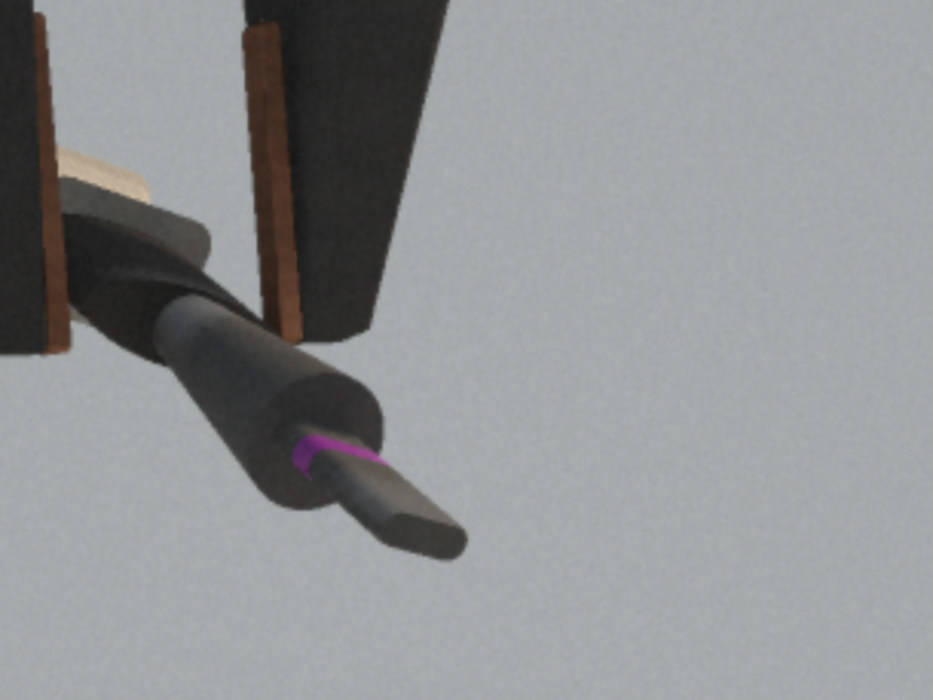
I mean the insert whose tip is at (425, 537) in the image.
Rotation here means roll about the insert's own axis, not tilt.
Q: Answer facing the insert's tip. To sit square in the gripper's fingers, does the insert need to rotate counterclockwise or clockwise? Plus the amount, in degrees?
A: Counterclockwise, 18.1°
